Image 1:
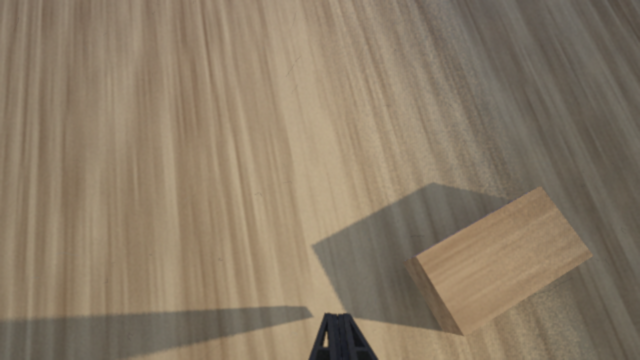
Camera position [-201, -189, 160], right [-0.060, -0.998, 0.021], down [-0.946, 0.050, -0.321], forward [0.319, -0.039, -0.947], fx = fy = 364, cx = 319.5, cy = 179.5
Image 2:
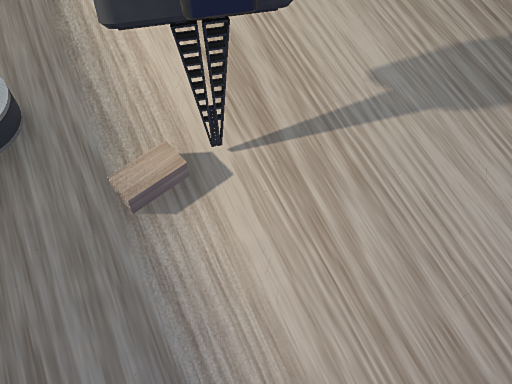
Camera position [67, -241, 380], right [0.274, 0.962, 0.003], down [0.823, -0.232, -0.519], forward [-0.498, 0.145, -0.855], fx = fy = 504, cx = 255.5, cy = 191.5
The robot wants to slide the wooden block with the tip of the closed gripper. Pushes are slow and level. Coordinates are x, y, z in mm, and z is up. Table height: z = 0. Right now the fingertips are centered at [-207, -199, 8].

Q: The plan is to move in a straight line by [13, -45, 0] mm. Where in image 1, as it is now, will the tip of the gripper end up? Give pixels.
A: [444, 277]

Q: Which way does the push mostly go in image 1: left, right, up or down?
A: right

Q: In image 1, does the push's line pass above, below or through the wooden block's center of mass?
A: Through it

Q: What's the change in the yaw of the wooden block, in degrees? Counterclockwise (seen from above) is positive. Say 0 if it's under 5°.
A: 0
